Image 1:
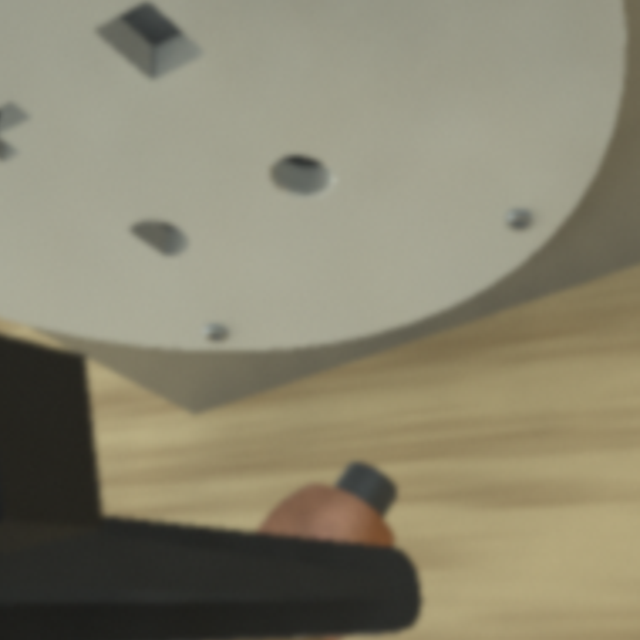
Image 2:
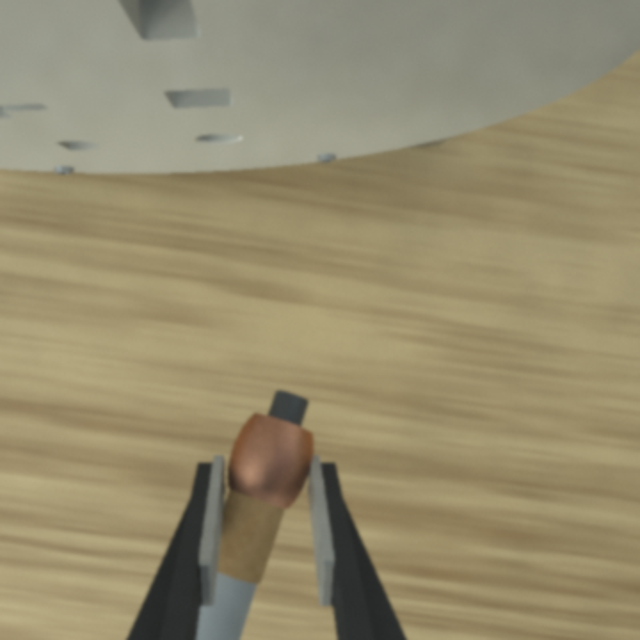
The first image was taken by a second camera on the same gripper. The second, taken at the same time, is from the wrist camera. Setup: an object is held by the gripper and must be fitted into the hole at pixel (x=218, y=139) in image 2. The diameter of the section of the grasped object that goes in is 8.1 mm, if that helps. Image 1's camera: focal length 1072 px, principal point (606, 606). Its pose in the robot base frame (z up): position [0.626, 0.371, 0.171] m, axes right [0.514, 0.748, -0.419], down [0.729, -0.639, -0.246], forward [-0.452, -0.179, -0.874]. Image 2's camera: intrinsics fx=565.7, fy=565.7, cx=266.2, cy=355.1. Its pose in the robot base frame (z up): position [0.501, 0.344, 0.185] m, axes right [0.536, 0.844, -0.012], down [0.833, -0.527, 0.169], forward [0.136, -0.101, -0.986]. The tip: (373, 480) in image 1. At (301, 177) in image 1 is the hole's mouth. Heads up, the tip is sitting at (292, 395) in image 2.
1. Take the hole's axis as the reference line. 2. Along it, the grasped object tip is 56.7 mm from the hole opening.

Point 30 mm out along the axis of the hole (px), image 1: (299, 341)
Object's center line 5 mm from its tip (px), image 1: (355, 507)
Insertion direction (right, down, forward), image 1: [-0.07, -0.95, 0.30]
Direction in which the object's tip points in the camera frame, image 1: [0.41, -0.81, 0.42]
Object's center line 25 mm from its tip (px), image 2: (256, 502)
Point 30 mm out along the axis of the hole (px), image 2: (226, 280)
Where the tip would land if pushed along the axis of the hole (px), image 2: (283, 135)
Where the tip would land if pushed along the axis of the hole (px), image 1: (371, 145)
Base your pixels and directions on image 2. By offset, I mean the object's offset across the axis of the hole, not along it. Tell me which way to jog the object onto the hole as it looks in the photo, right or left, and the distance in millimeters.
Left, 13.8 millimeters
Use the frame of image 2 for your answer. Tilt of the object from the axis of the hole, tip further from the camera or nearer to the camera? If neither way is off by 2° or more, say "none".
Further
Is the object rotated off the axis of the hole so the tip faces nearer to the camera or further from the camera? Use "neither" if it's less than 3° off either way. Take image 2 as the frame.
Further
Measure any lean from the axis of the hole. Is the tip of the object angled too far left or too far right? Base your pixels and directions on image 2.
Too far right
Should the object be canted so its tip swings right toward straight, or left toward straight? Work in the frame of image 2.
Left
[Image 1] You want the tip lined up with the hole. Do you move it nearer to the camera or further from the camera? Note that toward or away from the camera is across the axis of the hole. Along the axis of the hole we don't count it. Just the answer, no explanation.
Further
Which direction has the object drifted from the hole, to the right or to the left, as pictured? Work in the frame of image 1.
It has drifted to the right.
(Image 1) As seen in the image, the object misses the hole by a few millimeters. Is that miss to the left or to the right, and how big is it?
To the right, 10.6 mm
